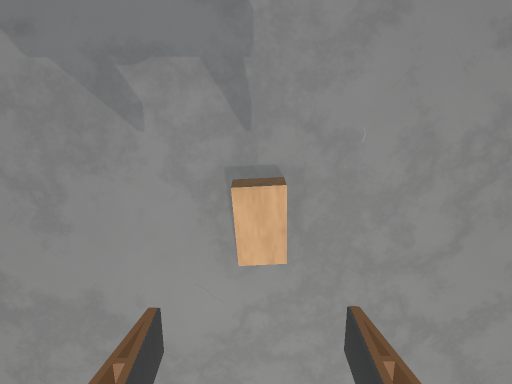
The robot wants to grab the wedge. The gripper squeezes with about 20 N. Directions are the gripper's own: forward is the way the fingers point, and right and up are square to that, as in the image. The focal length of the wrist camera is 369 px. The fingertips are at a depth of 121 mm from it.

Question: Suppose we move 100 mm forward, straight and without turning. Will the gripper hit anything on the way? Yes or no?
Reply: No

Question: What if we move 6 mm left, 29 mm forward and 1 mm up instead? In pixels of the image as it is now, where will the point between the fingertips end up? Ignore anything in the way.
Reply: (239, 282)

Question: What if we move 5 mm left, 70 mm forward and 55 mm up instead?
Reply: (241, 133)

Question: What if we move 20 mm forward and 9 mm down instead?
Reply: (254, 315)

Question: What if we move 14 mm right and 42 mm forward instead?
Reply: (286, 267)
